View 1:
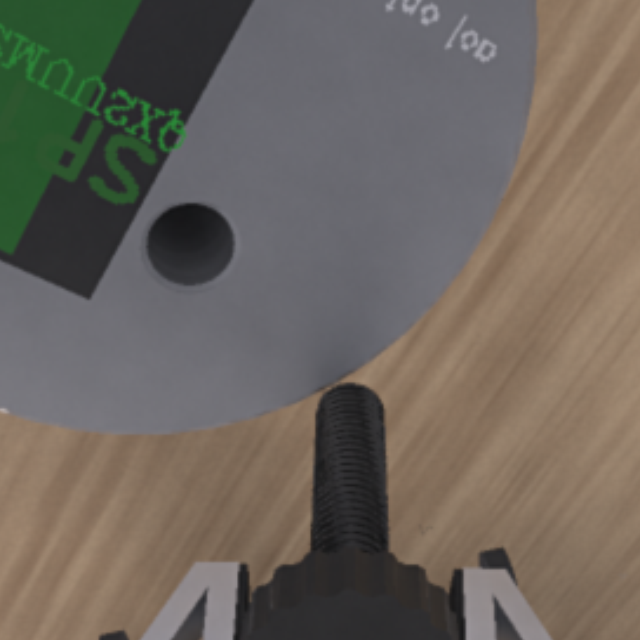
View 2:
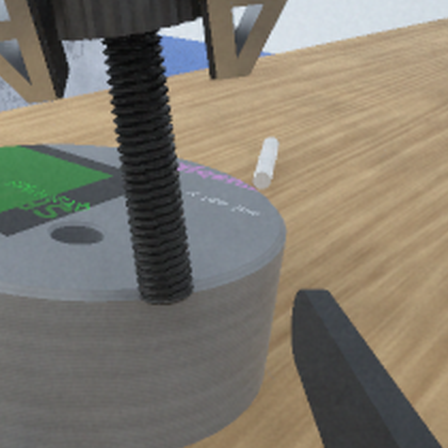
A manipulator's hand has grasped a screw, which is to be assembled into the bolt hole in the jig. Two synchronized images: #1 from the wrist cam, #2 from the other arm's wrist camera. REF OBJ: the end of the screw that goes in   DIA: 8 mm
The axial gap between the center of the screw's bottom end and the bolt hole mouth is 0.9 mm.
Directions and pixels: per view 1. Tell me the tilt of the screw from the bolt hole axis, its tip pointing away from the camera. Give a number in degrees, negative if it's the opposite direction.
3

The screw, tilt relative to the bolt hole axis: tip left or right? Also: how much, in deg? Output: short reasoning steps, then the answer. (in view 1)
Tip at [350, 410]
30 mm back along its center line: [349, 578]
If it were straight, that would be at [415, 574]
The difference has a component of 63.8 px left
At about 10.58 px/mm, that's 63.8 / 10.58 = 6.0 mm
Its rear end leans asin(6.0 / 30) = 12° that way, so its tip points right
=> right, 12°

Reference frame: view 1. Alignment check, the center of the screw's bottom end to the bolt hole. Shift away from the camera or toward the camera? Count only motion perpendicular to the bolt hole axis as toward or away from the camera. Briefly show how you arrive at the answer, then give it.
View 1: tip at [350, 410], bolt hole at [191, 247]
View 2: tip at [166, 293], bolt hole at [77, 232]
Let g be the gap along the axis, d the offset away from view 1's camera, and s the offset to the right in view 1
s ≈ 10.7 mm
In view 1 it looks 21.8 mm out along the axis: 0.41 g + 0.91 d - 0.09 s = 21.8
In view 2 it looks -8.2 mm out along the axis: 0.92 g - 0.38 d + 0.04 s = -8.2
Solving: g = 0.8 mm, d = 24.7 mm
=> toward
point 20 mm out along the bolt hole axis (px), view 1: [213, 338]
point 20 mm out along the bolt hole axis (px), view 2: [82, 117]
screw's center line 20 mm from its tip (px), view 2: [148, 159]
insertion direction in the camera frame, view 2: [-0.05, 0.92, 0.40]
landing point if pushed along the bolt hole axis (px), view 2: [166, 299]
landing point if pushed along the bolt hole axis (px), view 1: [348, 406]
